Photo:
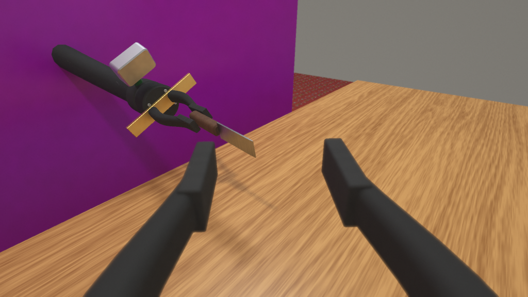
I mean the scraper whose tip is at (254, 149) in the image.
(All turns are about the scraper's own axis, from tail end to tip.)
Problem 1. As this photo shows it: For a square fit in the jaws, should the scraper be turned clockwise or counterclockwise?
Counterclockwise
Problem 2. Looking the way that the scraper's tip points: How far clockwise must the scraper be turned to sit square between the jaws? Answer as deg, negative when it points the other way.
+16
